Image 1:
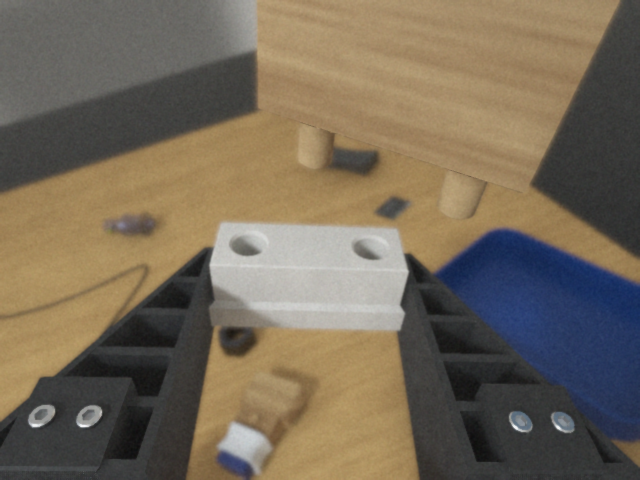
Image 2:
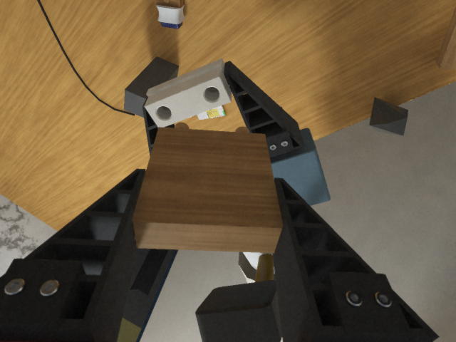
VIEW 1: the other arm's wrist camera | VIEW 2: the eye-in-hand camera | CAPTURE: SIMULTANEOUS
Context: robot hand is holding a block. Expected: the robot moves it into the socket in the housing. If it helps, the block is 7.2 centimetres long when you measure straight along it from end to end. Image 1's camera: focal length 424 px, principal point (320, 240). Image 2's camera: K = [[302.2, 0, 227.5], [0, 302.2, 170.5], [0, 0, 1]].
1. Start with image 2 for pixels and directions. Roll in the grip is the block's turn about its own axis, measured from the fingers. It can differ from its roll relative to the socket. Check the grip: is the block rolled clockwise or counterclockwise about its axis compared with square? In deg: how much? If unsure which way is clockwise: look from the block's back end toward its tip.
1° counterclockwise
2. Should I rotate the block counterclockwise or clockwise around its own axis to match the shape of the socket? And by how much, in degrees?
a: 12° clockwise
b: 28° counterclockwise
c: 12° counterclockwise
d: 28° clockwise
b
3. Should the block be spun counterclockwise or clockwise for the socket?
Counterclockwise
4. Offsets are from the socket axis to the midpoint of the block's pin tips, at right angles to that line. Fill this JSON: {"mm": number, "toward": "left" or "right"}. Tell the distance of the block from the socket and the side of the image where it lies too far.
{"mm": 16.6, "toward": "right"}
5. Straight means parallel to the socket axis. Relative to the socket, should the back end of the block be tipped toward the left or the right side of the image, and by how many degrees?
Toward the left side, 2 degrees
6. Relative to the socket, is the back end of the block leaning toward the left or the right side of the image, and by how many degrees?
Toward the right side, 2 degrees
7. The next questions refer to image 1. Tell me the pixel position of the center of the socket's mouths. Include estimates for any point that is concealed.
(310, 244)
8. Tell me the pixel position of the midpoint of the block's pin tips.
(381, 184)
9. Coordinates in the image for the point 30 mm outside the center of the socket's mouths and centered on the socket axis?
(315, 143)
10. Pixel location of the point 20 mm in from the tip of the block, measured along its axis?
(400, 95)
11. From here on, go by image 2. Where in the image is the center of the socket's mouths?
(187, 104)
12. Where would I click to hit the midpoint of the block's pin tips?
(212, 129)
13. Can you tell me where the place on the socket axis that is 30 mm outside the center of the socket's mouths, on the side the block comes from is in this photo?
(180, 131)
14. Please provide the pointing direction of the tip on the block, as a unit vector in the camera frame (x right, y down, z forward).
[-0.02, -0.65, 0.76]
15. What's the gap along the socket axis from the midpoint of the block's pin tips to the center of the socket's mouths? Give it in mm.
25.3 mm
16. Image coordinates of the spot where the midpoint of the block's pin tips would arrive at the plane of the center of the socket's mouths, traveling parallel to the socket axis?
(214, 107)
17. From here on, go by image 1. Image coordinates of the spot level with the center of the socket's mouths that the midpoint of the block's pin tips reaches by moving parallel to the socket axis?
(366, 268)
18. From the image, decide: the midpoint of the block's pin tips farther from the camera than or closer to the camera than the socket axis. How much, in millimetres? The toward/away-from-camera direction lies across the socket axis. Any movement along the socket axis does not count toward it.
6.6 mm closer
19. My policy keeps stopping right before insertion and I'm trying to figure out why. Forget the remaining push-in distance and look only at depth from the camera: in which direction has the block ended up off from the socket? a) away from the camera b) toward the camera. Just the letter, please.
b
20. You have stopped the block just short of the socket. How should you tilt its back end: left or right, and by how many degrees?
Left, 2°
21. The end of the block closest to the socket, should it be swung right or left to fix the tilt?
It should be swung right.
